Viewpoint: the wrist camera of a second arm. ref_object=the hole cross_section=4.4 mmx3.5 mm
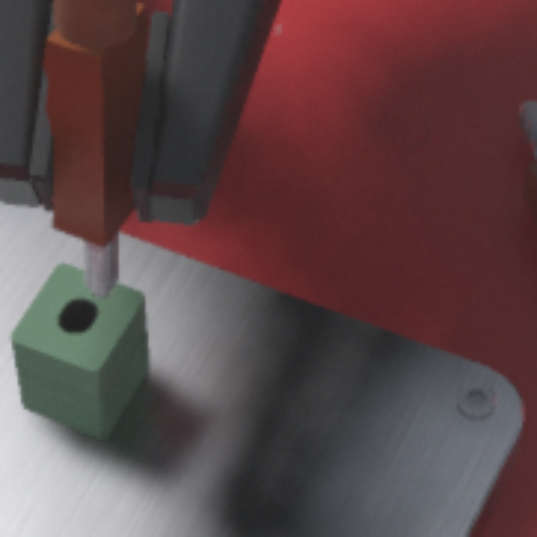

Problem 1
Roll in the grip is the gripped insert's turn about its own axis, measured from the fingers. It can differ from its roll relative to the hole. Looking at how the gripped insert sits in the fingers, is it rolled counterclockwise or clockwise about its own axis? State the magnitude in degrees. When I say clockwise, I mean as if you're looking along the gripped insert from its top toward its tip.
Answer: clockwise, 19°
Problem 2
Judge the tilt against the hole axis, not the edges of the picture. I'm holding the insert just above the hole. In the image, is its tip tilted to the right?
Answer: No
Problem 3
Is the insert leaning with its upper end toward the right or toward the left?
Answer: Its upper end is leaning toward the right.
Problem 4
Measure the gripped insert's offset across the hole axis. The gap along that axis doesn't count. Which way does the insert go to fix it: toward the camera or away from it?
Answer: Away from the camera, 2 mm.
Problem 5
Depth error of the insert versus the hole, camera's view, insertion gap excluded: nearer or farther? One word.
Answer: nearer
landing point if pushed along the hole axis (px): (107, 331)
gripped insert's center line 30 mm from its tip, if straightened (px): (80, 79)
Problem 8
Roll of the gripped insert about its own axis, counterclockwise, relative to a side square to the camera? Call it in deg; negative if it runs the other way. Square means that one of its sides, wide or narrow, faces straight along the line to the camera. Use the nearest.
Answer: -29
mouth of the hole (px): (78, 316)
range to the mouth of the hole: 22.5 cm
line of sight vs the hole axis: 38°
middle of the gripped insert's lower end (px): (102, 290)
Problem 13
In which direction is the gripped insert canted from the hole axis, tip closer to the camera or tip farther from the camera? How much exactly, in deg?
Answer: closer, 5°
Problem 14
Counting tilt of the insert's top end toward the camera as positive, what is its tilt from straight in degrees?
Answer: -5°
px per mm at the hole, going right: 9.7
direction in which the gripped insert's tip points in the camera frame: [-0.05, 0.64, 0.77]
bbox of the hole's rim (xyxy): [59, 299, 96, 332]
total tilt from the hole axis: 6°
